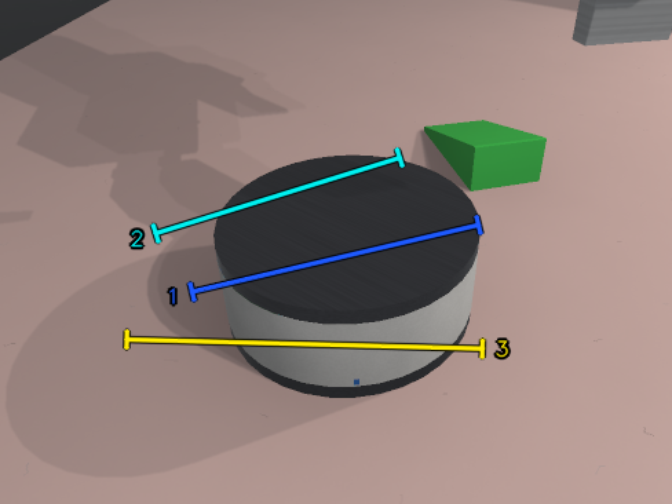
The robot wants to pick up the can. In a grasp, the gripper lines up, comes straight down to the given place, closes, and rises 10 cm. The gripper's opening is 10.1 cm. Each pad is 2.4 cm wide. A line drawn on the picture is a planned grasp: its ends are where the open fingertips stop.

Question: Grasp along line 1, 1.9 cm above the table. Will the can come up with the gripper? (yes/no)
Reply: yes
